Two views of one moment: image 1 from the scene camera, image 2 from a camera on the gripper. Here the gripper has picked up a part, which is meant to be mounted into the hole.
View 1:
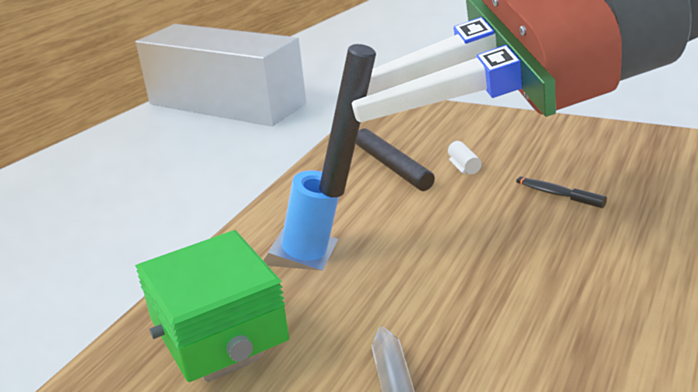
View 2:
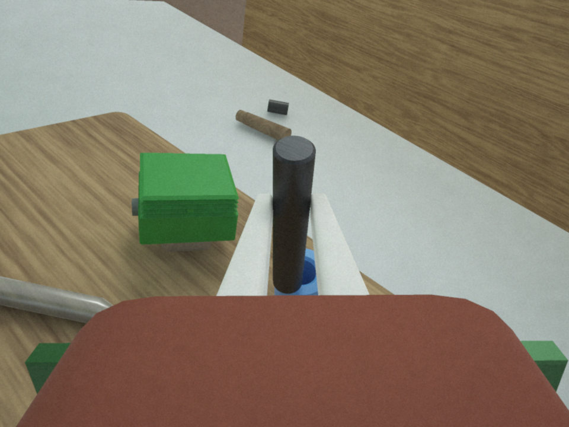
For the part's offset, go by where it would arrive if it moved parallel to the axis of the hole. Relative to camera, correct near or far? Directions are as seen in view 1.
Far

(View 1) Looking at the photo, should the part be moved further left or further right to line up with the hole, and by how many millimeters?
Further left, 8.8 mm
